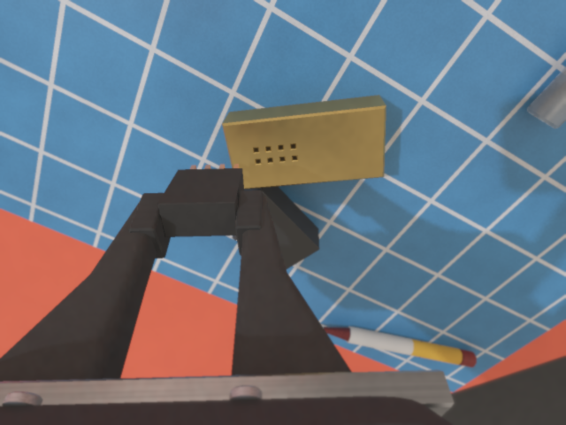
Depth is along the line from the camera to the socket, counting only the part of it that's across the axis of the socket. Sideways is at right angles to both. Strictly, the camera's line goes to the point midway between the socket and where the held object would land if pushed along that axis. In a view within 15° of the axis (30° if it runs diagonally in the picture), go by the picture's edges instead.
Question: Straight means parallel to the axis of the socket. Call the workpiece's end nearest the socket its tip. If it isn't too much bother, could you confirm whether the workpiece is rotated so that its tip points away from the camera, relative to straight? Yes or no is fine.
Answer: Yes
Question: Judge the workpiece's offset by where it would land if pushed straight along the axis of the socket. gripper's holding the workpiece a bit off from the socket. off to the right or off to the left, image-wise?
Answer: to the left
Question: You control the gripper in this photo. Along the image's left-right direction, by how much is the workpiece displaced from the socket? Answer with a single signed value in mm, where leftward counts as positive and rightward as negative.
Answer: +18.8 mm
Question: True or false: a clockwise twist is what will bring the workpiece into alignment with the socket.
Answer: False
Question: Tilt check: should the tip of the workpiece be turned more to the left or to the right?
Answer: right
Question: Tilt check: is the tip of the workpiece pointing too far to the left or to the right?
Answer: left
